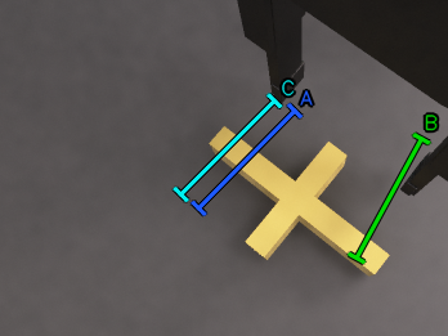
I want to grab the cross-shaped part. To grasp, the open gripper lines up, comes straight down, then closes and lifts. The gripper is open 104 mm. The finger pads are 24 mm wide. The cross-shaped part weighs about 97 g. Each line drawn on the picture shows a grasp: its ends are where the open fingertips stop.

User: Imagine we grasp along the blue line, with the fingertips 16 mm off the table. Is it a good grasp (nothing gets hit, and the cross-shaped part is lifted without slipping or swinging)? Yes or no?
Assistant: Yes
